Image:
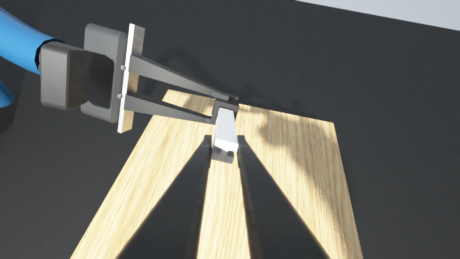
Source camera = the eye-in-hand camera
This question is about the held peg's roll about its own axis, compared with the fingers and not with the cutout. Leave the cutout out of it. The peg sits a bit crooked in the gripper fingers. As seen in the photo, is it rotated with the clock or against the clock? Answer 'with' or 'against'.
with
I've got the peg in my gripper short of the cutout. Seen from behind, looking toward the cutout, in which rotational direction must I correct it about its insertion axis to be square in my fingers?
Counter-clockwise
